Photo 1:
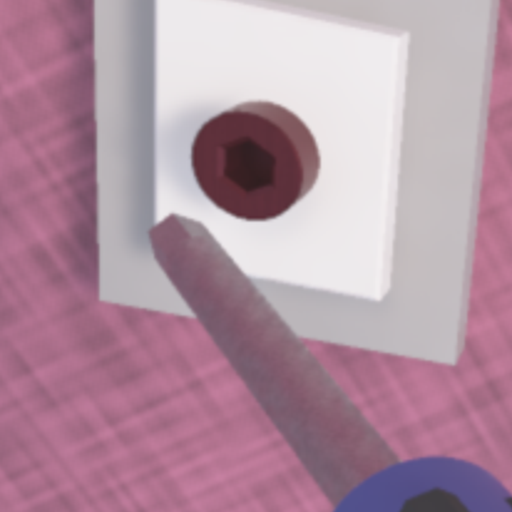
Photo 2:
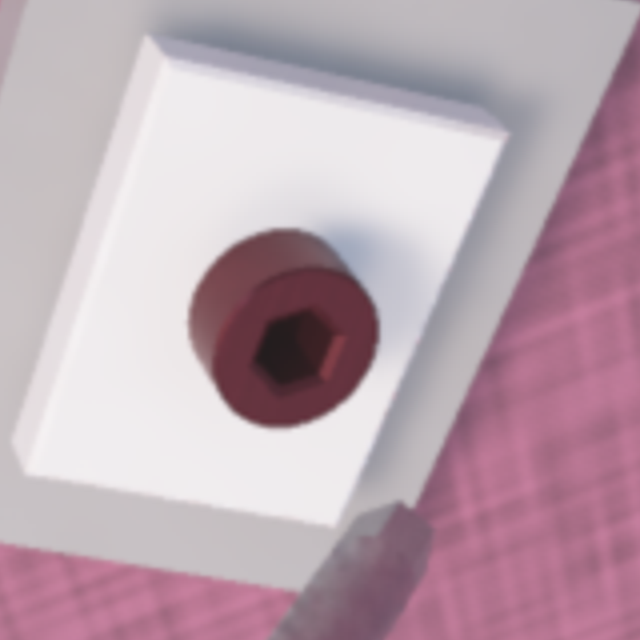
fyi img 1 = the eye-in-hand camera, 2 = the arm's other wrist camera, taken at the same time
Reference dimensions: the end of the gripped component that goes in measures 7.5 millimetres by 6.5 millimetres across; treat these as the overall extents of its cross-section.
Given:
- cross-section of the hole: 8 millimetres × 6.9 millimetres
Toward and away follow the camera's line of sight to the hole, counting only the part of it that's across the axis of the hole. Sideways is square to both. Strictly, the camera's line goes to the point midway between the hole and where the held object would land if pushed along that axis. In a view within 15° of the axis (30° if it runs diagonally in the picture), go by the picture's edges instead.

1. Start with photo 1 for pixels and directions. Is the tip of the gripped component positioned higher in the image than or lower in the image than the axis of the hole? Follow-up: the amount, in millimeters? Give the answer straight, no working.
1 mm lower

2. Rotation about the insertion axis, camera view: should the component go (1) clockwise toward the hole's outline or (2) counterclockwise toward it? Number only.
1

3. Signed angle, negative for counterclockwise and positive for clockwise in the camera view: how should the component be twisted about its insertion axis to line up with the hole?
12°

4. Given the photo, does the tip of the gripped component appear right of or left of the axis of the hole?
right

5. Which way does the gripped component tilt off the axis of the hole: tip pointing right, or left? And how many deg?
32° left

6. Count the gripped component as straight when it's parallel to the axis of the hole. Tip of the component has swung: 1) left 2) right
1

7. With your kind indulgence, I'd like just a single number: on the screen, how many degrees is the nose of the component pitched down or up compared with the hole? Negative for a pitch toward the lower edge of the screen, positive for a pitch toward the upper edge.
+7°
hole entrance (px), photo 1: (246,167)
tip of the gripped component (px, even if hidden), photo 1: (177,239)
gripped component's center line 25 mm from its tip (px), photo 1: (233,310)
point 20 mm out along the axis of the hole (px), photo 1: (199,198)
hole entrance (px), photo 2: (297,351)
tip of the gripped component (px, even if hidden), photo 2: (393,542)
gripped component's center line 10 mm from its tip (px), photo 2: (366,582)
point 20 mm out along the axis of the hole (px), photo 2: (362,445)
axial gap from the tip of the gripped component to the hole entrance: 39 mm
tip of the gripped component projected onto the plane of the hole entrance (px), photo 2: (261,345)
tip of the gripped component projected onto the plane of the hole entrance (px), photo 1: (272,172)

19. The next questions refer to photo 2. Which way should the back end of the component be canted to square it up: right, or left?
It should be canted right.

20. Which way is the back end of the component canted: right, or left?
It's canted left.
